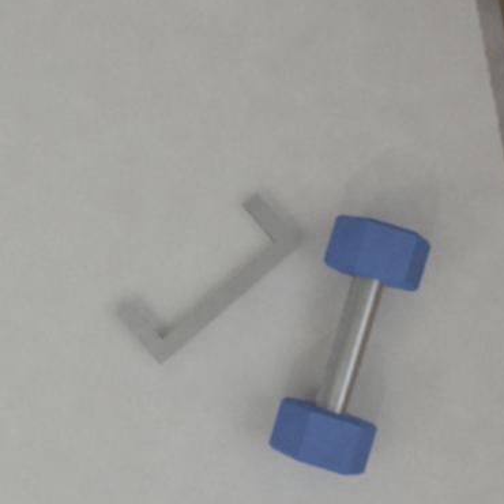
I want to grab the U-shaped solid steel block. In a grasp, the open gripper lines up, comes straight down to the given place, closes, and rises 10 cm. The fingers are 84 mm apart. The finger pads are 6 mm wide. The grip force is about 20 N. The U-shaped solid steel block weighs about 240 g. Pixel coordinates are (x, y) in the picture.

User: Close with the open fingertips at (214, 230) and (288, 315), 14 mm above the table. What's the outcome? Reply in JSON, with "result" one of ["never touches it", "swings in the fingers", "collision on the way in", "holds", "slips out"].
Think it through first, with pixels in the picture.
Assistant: Way in: clear.
Between the pads: nothing. They close 4 mm short of it.
Answer: {"result": "never touches it"}
